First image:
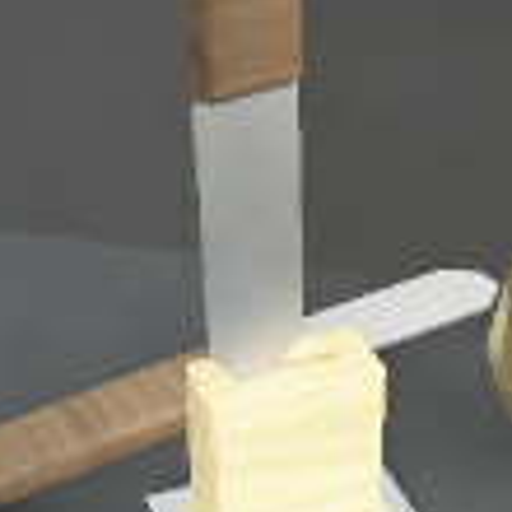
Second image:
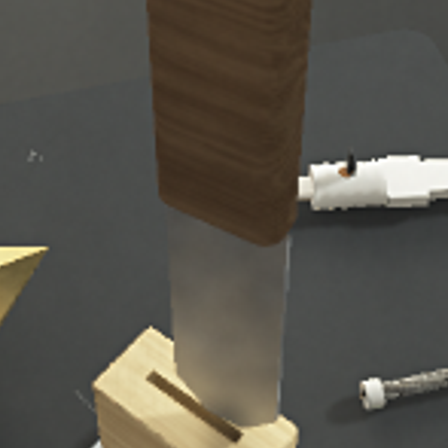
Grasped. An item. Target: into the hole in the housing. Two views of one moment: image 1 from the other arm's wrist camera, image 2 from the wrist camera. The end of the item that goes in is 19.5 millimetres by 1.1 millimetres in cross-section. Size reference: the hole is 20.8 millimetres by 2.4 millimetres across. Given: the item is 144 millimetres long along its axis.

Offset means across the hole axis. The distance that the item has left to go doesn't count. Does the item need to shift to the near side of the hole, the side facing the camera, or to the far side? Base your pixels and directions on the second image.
far

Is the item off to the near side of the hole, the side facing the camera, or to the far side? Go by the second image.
near

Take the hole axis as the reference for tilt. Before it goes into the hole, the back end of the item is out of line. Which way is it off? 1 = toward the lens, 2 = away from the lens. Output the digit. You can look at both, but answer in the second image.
1

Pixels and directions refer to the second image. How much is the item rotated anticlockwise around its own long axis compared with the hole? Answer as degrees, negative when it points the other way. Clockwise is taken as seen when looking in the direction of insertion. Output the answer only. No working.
9.1

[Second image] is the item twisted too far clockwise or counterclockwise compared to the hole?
counterclockwise

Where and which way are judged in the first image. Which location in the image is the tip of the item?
(258, 377)

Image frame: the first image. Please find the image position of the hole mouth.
(285, 366)

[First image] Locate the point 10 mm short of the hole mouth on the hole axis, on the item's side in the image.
(285, 322)

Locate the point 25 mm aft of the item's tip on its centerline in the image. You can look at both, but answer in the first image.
(252, 261)

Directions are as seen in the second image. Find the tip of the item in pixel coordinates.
(225, 418)

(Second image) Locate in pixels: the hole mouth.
(193, 406)

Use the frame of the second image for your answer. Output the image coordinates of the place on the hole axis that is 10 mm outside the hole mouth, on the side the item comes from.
(192, 375)

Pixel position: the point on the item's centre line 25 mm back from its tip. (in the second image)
(226, 340)

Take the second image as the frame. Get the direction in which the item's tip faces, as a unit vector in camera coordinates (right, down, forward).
[0.00, 0.70, 0.71]

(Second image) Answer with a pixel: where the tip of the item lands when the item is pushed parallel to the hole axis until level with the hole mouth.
(225, 418)

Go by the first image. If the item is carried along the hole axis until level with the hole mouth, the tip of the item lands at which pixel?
(258, 378)

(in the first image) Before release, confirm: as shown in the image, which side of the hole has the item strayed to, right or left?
Left

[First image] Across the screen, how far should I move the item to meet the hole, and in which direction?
5.0 mm to the right

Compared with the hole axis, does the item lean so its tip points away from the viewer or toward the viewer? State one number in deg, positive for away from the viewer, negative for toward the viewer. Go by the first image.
-1.0

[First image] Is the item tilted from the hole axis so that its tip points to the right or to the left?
Right

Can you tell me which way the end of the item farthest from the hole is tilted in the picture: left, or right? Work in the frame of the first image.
Left
